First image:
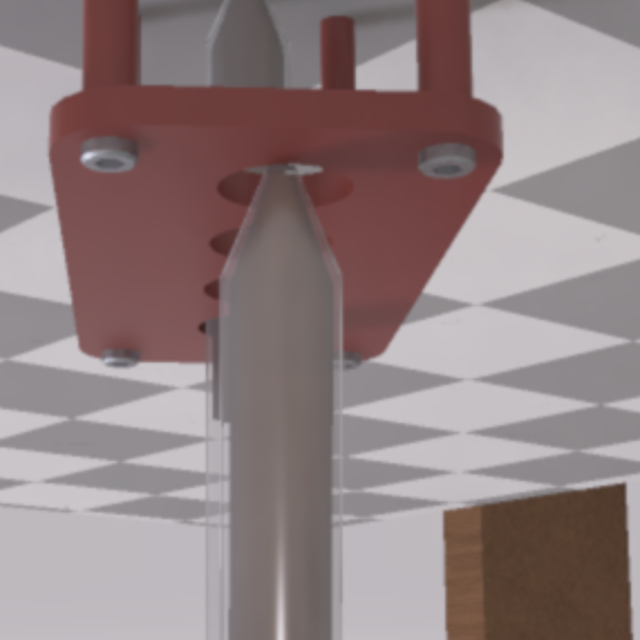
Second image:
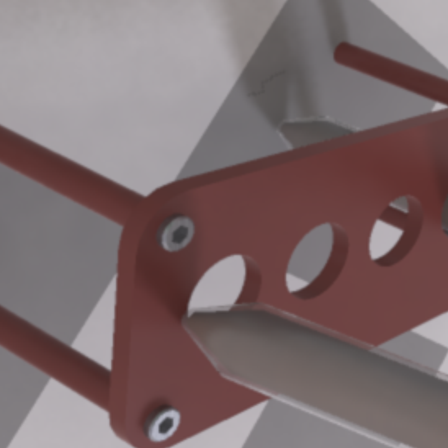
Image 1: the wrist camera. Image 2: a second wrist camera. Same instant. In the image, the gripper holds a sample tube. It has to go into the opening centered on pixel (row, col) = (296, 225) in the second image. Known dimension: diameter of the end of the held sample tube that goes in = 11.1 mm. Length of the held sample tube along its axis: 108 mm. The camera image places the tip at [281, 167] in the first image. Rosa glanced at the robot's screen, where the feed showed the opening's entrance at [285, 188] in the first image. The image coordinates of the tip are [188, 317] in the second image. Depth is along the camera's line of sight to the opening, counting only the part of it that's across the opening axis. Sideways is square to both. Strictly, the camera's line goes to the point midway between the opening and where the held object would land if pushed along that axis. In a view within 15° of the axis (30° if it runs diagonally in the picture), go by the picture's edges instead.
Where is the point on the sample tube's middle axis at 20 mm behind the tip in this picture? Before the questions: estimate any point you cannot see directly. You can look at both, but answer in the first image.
[281, 387]
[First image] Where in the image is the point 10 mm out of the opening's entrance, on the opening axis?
[286, 290]
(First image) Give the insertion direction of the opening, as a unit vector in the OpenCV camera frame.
[-0.01, -0.99, 0.17]
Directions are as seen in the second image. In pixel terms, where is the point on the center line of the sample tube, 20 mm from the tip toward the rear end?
[303, 363]
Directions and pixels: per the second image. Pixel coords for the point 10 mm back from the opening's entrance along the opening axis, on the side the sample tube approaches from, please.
[273, 321]
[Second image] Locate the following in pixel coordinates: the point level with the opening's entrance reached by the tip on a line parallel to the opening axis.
[187, 316]
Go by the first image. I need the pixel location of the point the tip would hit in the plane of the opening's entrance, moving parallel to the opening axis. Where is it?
[281, 164]
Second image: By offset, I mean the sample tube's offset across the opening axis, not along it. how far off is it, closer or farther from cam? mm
closer, 4.5 mm
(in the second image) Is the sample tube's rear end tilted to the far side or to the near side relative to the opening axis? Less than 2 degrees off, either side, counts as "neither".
Far side
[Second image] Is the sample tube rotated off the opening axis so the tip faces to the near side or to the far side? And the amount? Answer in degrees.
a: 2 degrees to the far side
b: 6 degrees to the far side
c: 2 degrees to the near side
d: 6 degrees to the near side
d
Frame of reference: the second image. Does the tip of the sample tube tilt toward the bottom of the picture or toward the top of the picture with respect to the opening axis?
Down
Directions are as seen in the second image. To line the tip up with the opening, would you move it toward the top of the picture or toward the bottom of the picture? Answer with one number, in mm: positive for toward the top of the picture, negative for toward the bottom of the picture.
+4.9
